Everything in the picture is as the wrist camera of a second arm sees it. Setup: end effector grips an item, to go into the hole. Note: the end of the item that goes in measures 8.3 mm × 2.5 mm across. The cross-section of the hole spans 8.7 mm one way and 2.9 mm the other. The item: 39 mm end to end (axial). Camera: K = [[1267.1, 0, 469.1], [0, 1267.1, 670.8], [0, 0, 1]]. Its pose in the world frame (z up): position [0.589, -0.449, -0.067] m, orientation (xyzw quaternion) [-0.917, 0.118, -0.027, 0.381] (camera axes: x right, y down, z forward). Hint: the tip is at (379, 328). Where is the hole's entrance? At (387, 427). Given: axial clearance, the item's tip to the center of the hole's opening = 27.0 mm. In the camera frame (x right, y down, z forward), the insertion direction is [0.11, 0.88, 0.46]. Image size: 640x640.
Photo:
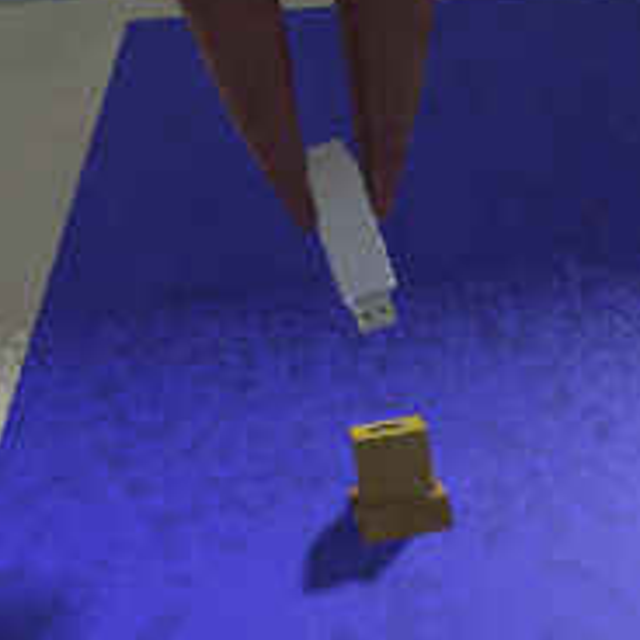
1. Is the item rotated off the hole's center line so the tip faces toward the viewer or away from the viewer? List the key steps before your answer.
If it were straight, the item would be seen about 78° from end-on
It's seen about 94° from end-on
Its rear end leans 94 - 78 = 16° away from the viewer, so its tip points toward the viewer
=> Toward
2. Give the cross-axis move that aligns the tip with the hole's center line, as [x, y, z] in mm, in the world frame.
[0.7, 17.0, -5.5]
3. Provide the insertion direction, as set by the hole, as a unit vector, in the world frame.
[0.00, -0.31, -0.95]
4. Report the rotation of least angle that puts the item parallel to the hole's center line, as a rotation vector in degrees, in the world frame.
[17, 7, -2]
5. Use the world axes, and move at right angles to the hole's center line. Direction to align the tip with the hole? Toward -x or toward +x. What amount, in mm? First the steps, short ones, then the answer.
Move to the right ≈ -1.4 mm, along [0.99, -0.11, 0.04]
Move away from the viewer ≈ 17.8 mm, along [0.12, 0.94, -0.31]
x: -1.4 × 0.99 + 17.8 × 0.12 = 0.8 mm
=> +x, 0.8 mm
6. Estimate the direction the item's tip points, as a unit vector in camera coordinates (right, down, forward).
[0.30, 0.93, 0.21]
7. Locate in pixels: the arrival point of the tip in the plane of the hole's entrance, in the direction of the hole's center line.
(396, 448)
